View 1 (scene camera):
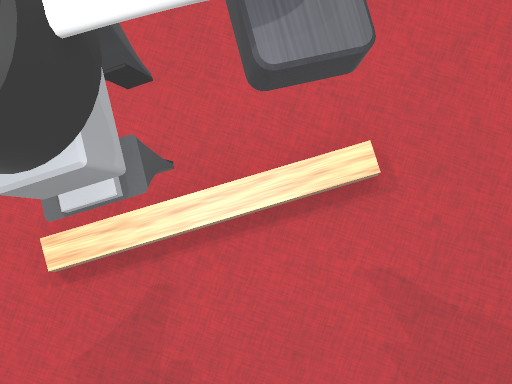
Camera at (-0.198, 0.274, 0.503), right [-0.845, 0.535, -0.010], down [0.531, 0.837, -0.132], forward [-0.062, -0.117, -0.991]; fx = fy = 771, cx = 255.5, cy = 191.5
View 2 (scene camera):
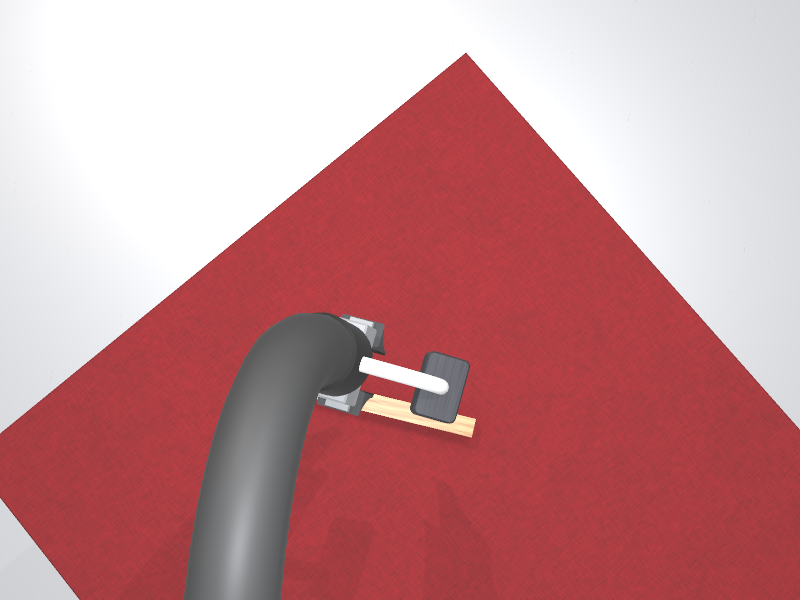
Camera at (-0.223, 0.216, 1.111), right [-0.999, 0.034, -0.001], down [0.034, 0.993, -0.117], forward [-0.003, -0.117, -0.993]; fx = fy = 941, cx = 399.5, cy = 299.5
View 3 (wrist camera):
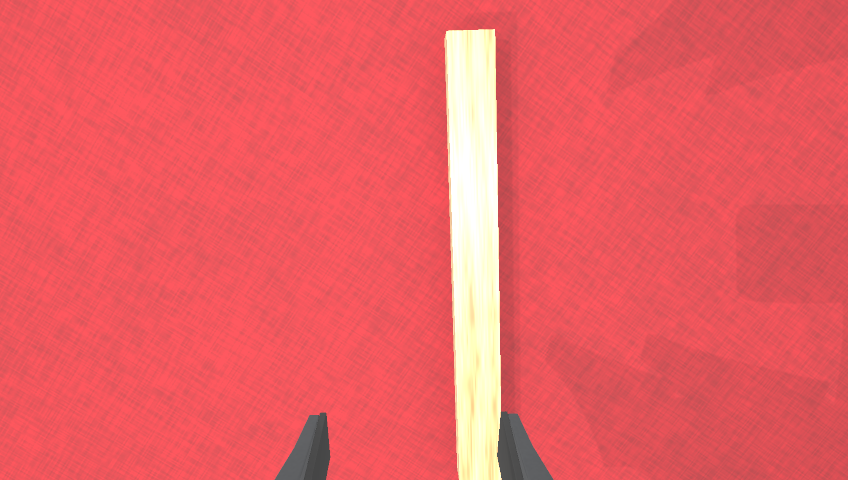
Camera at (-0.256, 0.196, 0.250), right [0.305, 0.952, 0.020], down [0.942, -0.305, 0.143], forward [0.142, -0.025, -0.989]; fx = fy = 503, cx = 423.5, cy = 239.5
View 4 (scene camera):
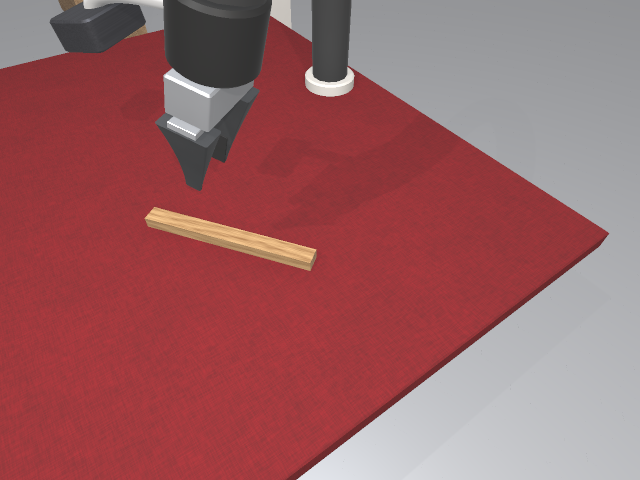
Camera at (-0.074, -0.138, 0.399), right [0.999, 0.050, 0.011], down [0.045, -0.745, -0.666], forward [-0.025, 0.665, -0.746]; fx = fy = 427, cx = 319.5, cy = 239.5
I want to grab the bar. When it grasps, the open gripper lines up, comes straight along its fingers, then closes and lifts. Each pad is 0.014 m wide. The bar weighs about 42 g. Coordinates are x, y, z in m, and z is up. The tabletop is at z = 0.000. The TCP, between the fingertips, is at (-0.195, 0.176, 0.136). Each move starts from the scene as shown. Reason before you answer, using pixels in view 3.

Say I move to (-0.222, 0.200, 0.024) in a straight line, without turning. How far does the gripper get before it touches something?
Path of the gripper's tip: (413, 433) to (446, 234)
Height above the table: 0.136 m to 0.024 m
Nothing is in the way.
Answer: All the way

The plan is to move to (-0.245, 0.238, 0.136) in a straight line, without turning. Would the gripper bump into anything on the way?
Path of the gripper's tip: (413, 433) to (607, 157)
Height above the table: 0.136 m to 0.136 m
Nothing is in the way.
Answer: No

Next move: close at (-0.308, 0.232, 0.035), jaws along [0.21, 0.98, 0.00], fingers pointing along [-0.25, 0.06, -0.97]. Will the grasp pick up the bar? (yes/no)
Open fingertips: (409, 19) and (510, 9)
Their height above the table: 0.035 m
Way in: clear.
Between the pads: nothing. They close 0.019 m short of it.
Answer: no
